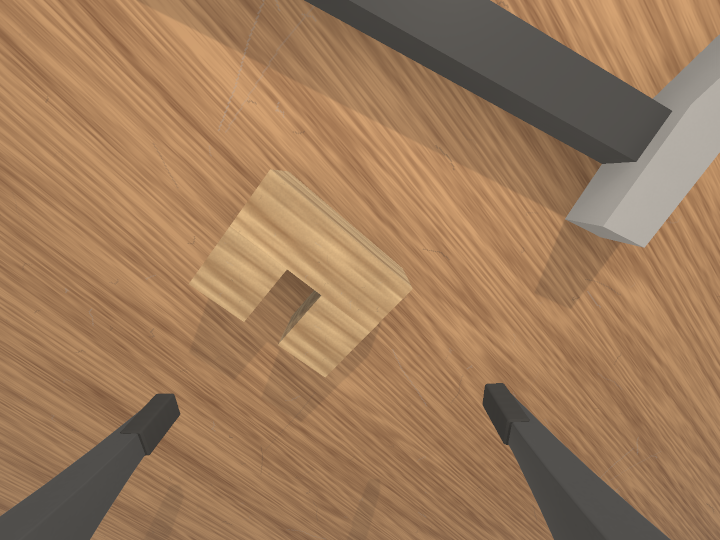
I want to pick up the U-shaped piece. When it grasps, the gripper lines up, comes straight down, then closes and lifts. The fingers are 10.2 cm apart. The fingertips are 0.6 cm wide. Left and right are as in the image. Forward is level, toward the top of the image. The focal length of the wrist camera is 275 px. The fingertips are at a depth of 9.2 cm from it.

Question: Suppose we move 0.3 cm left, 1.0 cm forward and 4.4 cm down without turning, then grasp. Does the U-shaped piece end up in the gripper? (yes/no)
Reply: yes

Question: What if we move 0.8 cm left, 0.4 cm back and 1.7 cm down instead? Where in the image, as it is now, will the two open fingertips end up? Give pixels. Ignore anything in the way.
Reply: (188, 378) and (443, 370)

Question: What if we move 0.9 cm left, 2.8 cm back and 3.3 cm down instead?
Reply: (214, 396) and (425, 390)
